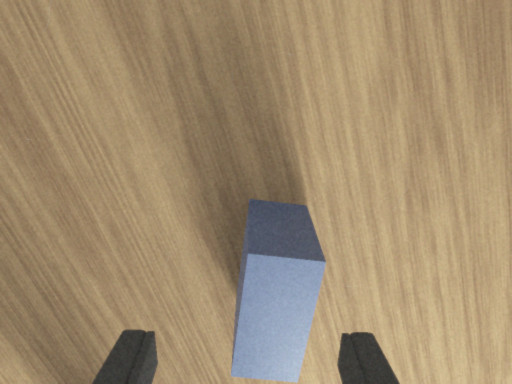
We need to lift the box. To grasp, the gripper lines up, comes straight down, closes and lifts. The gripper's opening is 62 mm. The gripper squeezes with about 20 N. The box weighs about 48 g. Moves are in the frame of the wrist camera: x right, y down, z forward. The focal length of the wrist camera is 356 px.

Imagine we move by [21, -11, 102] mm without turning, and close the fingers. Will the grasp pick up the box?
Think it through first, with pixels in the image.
Open fingertips: [235, 259] and [333, 260]
Their height above the table: 18 mm
Way in: clear.
The fingers overlap it by 47 mm from their tips.
Width at the pads: 38 mm
Once gripped, the pads press on it about 5° from head-on.
Weight: about 48 g
Center of mass: [271, 284], 8 mm horizontally from the middle of where it's gripped
The pads can hold that.
Answer: Yes

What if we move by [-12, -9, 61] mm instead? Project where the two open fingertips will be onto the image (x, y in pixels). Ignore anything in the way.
[166, 277] and [287, 278]

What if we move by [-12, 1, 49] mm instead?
[159, 303] and [289, 305]

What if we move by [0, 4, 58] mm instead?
[188, 305] and [312, 306]
